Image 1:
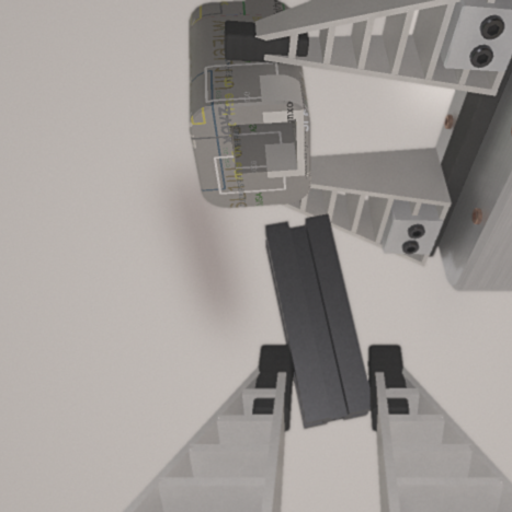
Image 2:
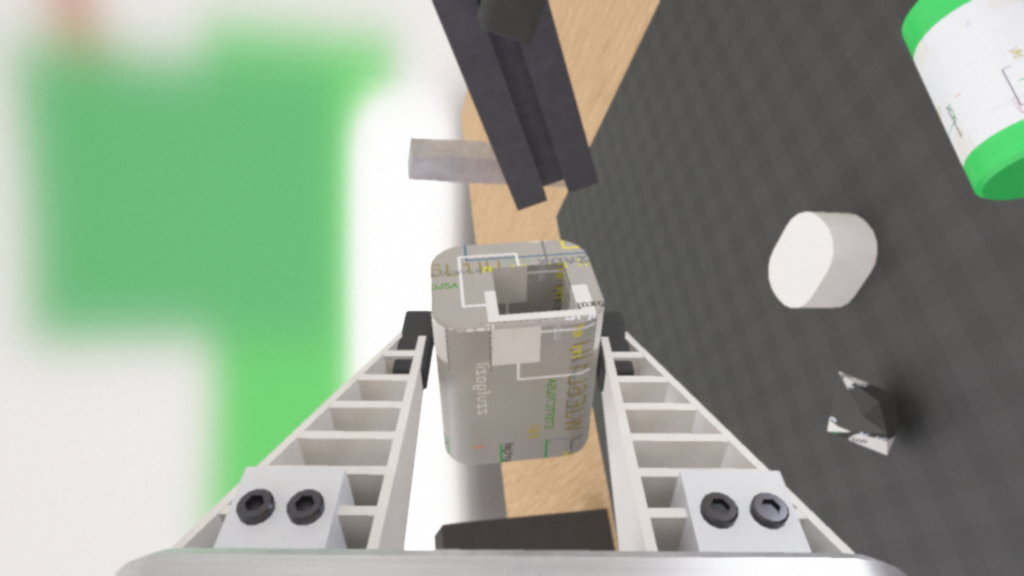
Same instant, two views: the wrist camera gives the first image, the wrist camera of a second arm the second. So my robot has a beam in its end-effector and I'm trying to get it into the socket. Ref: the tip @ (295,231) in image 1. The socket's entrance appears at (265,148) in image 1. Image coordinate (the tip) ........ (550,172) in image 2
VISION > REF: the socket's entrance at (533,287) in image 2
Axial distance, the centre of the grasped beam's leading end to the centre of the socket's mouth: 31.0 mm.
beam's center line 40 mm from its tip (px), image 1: (332,393)
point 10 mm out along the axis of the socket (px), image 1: (267,175)
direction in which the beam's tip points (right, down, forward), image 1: [-0.22, -0.95, 0.23]
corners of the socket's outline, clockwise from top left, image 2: (491,267), (563,262), (578,309), (498,315)
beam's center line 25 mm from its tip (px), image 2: (508,49)
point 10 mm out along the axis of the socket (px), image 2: (534,250)
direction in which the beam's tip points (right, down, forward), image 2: [0.31, 0.65, 0.70]
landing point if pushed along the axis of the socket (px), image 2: (544,302)
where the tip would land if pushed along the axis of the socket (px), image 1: (285,142)
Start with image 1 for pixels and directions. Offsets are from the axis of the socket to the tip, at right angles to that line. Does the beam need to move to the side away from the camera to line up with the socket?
Yes
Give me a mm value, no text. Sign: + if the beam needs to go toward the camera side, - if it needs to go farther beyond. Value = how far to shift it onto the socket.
-1.4
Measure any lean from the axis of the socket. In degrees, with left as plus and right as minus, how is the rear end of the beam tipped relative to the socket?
-6°
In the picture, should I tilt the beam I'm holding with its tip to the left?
No
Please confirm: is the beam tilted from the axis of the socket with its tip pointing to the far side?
no
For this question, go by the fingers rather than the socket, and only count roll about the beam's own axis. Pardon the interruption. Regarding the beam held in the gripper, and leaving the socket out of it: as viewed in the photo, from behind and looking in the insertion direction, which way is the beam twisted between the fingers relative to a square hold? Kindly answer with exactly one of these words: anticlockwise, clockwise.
clockwise
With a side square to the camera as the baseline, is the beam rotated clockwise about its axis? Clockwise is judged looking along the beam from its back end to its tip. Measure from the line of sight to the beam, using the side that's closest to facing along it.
yes
